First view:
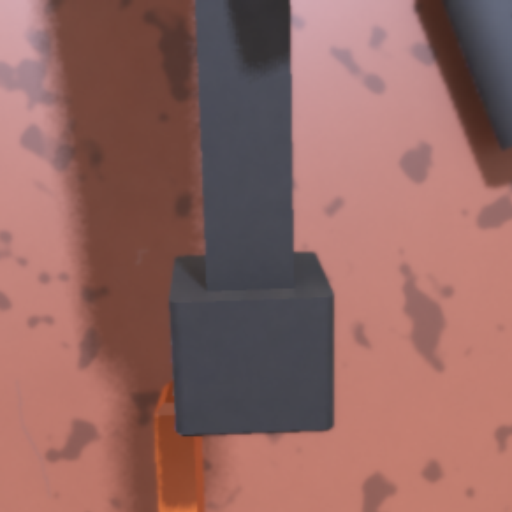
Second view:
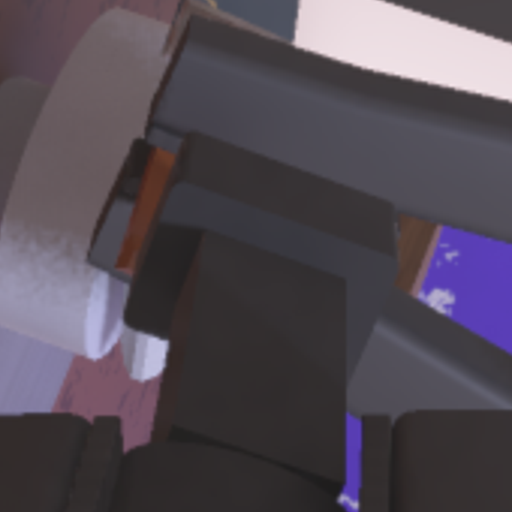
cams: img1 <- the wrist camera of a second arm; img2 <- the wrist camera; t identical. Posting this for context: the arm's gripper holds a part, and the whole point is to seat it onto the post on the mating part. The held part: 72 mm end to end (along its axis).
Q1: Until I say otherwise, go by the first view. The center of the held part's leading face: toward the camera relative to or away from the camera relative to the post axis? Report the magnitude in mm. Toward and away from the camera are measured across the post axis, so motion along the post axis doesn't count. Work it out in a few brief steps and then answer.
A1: The first view: leading end at (251,399), post at (177,391)
The second view: leading end at (265,234), post at (170,275)
Let g be the gap along the axis, d the offset away from the first view's camera, and s the offset to the right in the first view
s ≈ 7.1 mm
In the first view it looks -1.0 mm out along the axis: 0.96 g + 0.29 d - 0.01 s = -1.0
In the second view it looks 7.1 mm across the axis (right is positive): -0.99 d + 0.11 s = 7.1
Solving: g = 1.0 mm, d = -6.4 mm
So: toward, 6.4 mm
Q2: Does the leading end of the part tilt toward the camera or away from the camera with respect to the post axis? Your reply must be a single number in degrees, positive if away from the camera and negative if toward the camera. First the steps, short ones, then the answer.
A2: If it were straight, the part would be seen about 72° from end-on
It's seen about 71° from end-on
Its rear end leans 72 - 71 = 1° toward the camera, so its leading end points away from the camera
So: 1
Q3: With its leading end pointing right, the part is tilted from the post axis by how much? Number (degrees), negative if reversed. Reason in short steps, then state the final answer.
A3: Leading end at (251,399)
30 mm back along its center line: (242,63)
If it were straight, that would be at (242,63)
The difference has a component of 0.3 px left
At about 11.78 px/mm, that's 0.3 / 11.78 = 0.0 mm
Its rear end leans asin(0.0 / 30) = 0° that way
So: 0
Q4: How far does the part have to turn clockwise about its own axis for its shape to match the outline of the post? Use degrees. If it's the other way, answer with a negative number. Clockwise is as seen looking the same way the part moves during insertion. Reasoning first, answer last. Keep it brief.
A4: Across its leading end, its midline runs from (178,401) to (324,396)
Matched to the post, that would run from (178,400) to (325,398)
So it's rolled about 4° counterclockwise
So: 4
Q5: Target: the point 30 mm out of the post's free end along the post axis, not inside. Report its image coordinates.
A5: (161,75)
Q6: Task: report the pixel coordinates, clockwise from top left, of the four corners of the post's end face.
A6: (171,380), (189,380), (183,402), (163,403)
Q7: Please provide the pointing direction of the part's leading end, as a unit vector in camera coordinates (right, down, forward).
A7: [0.03, 0.94, 0.34]
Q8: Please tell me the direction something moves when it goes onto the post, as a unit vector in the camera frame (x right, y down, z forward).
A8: [0.03, 0.95, 0.32]
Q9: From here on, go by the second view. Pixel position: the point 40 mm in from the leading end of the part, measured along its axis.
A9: (242,473)
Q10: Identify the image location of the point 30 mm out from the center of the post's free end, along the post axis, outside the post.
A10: (127,444)
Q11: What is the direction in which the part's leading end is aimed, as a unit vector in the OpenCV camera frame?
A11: [0.02, -0.36, 0.93]
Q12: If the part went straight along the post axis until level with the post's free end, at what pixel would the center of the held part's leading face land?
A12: (266,230)
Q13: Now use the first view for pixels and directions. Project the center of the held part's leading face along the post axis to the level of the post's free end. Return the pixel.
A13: (251,408)
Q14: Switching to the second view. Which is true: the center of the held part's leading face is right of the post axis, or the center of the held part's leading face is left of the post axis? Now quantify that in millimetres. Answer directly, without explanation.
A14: right, 7.4 mm
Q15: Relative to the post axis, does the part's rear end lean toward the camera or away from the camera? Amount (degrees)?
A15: 0 degrees
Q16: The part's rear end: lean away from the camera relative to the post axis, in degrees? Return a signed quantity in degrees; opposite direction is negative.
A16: 0
